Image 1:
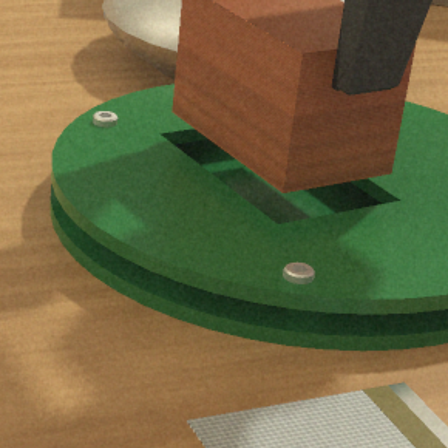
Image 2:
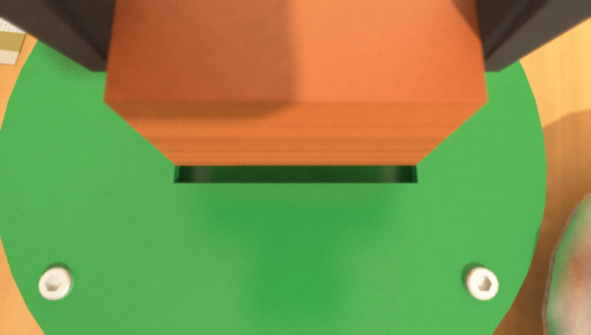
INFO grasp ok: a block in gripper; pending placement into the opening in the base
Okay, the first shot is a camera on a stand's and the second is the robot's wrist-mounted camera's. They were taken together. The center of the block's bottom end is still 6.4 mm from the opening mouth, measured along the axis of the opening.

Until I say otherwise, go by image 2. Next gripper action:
It's lined up and straight, so guide it straight in.
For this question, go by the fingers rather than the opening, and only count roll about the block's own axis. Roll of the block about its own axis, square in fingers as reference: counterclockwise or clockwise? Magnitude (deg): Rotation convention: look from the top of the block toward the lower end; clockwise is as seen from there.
0°
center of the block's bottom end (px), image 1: [278, 142]
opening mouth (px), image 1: [275, 165]
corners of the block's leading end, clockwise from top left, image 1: [172, 112], [273, 98], [391, 174], [282, 193]
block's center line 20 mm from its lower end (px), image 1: [288, 64]
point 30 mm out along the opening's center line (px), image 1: [291, 49]
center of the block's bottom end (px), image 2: [295, 97]
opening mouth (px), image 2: [295, 109]
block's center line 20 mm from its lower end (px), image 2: [295, 48]
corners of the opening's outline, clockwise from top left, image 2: [184, 42], [406, 42], [417, 183], [173, 183]
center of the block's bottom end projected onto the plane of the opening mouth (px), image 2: [295, 108]
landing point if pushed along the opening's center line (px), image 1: [274, 166]
